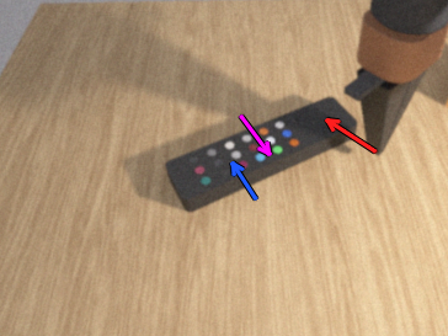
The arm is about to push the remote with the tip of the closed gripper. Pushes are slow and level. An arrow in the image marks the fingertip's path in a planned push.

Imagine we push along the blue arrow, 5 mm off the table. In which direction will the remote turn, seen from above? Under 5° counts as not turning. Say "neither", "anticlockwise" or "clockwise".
clockwise

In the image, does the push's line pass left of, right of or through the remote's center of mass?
Left of it

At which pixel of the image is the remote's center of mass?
(266, 149)

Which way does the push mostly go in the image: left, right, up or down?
up

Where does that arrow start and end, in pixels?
From (255, 198) to (232, 163)
